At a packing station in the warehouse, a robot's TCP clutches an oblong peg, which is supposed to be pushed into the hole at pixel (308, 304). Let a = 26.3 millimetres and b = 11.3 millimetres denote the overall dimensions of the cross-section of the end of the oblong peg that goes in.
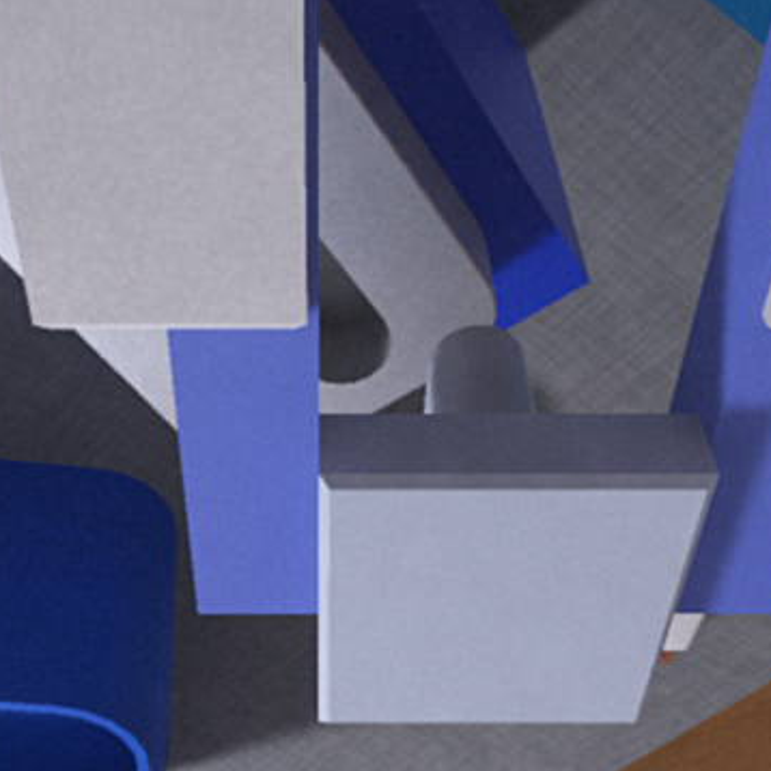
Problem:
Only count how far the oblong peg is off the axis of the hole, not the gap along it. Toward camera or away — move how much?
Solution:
4.3 mm toward the camera.
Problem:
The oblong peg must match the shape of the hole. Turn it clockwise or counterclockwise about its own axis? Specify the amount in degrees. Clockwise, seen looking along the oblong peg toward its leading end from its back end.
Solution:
Counterclockwise, 36°
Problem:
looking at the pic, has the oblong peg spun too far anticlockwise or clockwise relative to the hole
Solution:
clockwise
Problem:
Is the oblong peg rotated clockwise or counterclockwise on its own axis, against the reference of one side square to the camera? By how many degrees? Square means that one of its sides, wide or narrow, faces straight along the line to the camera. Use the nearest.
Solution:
Clockwise, 11°
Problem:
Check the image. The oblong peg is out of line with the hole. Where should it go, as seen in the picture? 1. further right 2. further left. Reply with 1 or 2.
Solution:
2
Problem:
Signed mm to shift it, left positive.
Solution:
19.5 mm
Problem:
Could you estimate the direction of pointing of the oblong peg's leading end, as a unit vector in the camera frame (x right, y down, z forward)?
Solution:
[0.00, -0.73, 0.68]
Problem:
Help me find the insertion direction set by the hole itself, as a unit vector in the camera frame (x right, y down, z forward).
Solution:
[0.00, -0.73, 0.68]
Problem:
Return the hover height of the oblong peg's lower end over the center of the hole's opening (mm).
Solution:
19.9 mm
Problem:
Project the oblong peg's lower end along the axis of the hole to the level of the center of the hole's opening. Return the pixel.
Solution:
(456, 320)
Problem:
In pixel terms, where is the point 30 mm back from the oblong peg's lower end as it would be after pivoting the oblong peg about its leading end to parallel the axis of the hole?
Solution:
(493, 586)
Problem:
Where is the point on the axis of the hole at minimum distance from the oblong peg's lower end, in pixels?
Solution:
(307, 395)
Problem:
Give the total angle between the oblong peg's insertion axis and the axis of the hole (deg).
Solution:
0°
